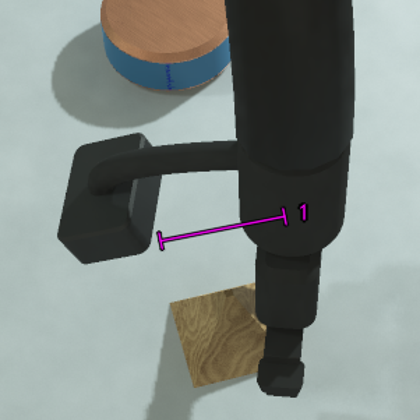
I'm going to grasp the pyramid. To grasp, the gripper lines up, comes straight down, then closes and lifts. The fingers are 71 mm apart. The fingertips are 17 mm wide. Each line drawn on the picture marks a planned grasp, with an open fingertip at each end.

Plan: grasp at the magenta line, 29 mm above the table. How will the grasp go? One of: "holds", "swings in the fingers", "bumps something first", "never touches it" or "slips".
never touches it
